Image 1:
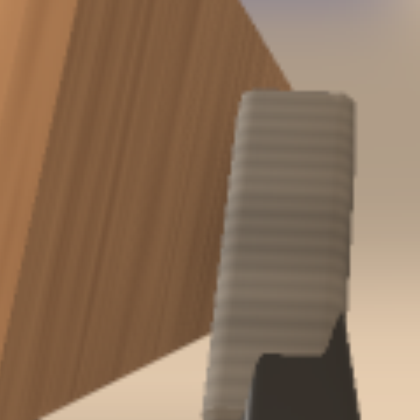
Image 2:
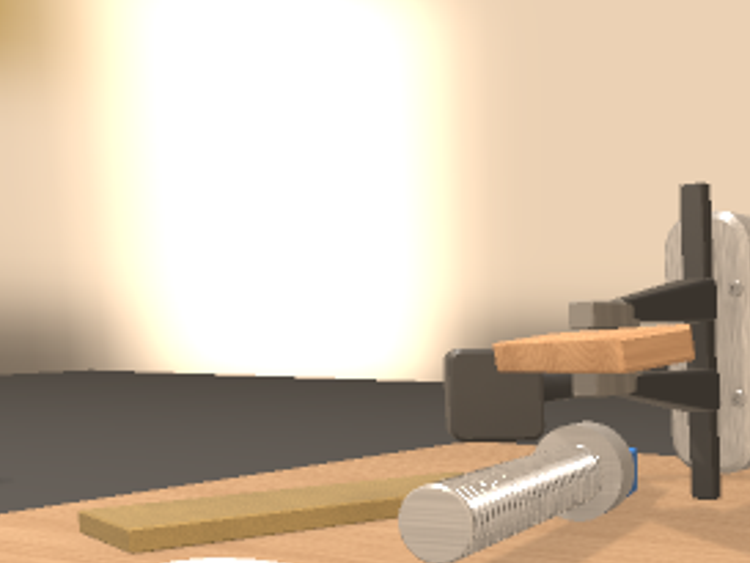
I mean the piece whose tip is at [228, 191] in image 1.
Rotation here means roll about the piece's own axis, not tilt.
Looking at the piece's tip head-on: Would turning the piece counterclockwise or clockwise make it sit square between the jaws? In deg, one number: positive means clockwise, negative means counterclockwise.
7
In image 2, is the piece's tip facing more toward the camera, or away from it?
Toward
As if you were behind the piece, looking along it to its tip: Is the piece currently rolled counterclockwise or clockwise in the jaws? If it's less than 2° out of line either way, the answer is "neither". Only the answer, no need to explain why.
Clockwise
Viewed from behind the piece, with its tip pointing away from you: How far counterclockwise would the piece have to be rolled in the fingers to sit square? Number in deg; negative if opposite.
7
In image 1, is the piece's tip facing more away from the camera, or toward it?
Away
